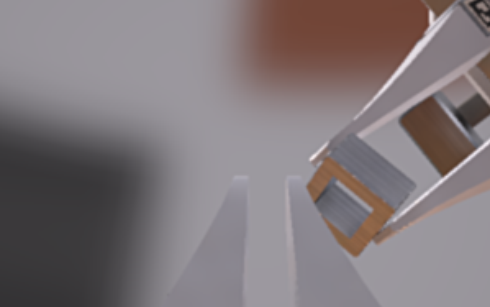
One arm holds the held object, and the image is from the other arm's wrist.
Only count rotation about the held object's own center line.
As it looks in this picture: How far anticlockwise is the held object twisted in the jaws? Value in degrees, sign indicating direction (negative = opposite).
+10

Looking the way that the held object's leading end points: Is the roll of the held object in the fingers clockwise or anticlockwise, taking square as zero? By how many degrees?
clockwise, 10 degrees

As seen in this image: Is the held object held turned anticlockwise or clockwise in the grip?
anticlockwise
